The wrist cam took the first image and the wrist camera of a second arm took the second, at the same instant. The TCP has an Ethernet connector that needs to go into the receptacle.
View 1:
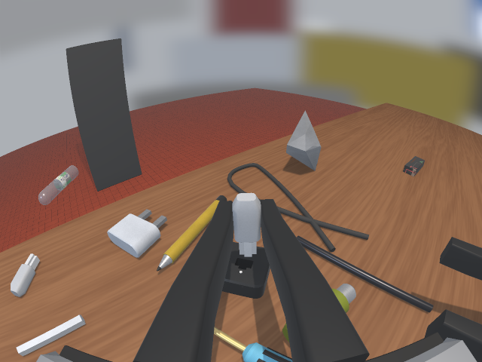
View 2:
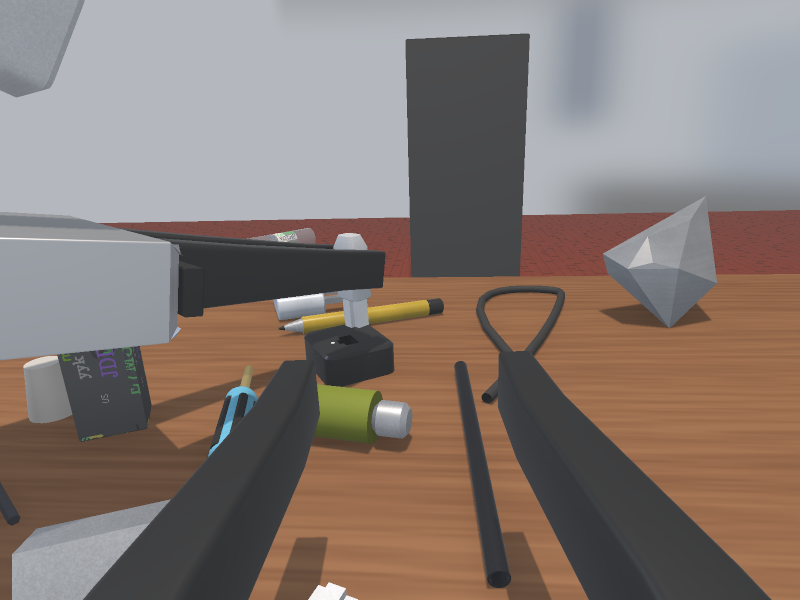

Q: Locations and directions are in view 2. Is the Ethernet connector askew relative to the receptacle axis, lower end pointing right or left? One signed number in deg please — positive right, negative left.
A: 1
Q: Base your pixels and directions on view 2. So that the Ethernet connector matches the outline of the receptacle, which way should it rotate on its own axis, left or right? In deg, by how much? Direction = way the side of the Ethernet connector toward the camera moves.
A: Left, 16 degrees
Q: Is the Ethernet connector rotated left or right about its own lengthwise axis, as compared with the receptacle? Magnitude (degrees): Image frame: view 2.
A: Right, 16 degrees
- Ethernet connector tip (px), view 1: [247, 251]
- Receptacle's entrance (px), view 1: [244, 263]
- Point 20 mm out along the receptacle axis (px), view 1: [243, 244]
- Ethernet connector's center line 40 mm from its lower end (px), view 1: [246, 206]
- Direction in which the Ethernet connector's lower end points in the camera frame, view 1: [0.03, 0.86, 0.50]
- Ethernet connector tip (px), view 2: [356, 324]
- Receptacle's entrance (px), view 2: [348, 340]
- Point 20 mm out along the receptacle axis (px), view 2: [345, 303]
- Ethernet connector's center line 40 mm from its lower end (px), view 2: [350, 248]
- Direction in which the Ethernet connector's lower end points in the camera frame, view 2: [0.06, 0.95, 0.31]
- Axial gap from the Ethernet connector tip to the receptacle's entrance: 8 mm
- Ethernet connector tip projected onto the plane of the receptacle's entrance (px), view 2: [357, 339]
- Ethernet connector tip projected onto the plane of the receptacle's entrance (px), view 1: [247, 258]
